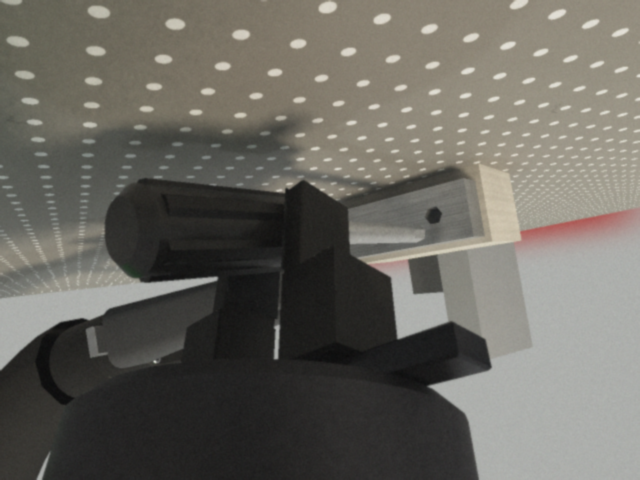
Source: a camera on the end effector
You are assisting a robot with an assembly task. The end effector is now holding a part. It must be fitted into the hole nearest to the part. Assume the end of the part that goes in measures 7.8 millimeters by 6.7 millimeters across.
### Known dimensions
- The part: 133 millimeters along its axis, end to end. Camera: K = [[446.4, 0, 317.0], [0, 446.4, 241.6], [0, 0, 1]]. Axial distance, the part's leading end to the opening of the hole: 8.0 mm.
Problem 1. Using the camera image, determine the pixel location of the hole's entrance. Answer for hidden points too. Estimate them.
(433, 215)
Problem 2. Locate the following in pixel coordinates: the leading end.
(418, 233)
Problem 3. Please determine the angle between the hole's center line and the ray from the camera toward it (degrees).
26°
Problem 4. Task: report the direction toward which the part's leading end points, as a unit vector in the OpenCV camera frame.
[0.64, -0.01, 0.77]
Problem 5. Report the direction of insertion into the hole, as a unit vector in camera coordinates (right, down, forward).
[0.64, -0.01, 0.77]
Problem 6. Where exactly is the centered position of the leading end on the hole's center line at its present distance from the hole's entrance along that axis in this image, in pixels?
(425, 214)
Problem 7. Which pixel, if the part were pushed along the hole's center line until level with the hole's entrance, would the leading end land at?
(426, 233)
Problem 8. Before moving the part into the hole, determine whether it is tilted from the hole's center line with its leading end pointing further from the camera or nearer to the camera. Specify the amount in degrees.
0°
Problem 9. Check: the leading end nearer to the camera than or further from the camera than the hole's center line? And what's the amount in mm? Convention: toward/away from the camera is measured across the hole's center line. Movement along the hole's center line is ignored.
Further, 2.8 mm
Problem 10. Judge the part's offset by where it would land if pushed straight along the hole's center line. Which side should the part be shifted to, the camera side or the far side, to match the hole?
The camera side, 2.8 mm.
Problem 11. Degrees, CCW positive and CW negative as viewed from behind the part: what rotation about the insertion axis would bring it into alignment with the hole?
-14°
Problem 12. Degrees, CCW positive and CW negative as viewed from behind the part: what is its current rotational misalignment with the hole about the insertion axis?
14°
